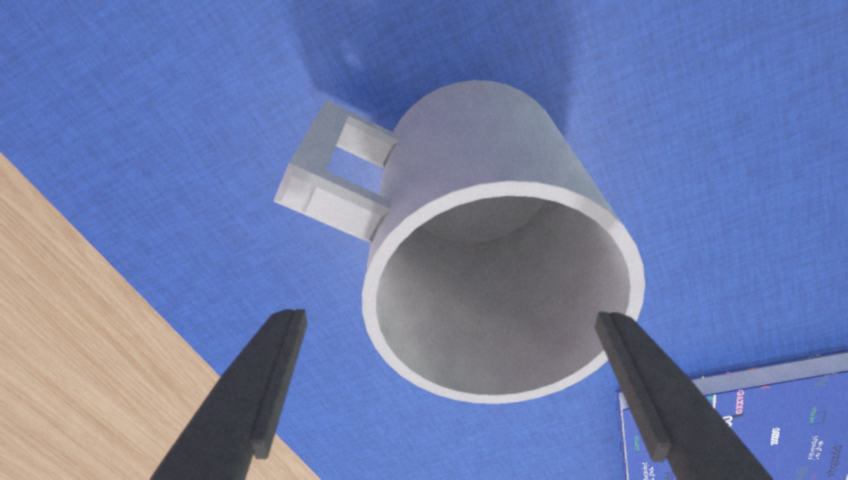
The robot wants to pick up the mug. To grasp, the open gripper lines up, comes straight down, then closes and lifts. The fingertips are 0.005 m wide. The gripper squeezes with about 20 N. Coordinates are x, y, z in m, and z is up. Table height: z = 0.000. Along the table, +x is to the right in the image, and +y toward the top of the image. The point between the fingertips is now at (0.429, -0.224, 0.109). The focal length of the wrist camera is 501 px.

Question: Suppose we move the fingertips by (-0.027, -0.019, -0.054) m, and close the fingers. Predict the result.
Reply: It's held firmly, and lifts cleanly.
